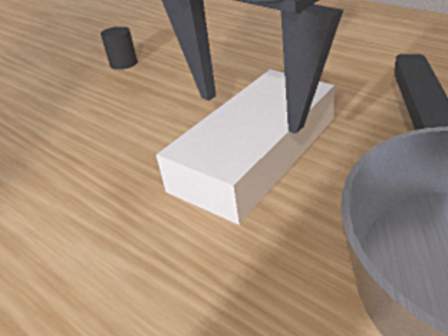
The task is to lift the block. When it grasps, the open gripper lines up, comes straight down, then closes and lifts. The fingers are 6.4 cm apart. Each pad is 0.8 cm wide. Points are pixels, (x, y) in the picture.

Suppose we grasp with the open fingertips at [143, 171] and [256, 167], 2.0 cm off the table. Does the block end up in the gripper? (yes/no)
no
